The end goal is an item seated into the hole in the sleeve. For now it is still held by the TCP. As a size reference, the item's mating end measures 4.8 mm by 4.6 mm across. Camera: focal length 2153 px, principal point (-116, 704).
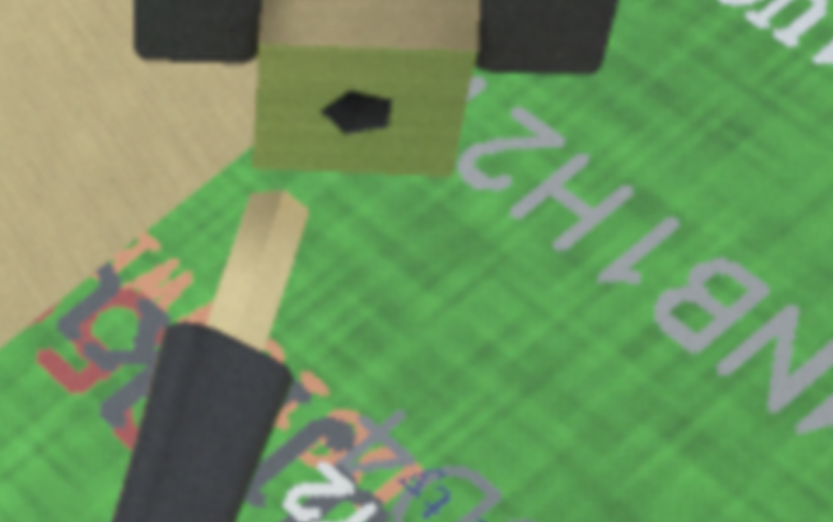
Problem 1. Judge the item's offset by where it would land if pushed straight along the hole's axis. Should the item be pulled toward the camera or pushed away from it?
pushed
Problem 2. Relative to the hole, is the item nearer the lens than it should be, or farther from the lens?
Nearer
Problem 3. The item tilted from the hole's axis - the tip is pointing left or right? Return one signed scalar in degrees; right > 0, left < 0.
12
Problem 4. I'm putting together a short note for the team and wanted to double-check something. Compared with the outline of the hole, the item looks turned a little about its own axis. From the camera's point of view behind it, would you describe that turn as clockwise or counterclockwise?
Clockwise
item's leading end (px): (278, 206)
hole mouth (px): (358, 112)
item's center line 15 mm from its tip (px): (225, 365)
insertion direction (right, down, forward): [0.14, -0.93, 0.35]
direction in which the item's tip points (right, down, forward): [0.33, -0.89, 0.30]
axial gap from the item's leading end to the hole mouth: 9.9 mm
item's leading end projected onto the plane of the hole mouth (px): (287, 103)
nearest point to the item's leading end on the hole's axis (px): (351, 216)
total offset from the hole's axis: 5.8 mm
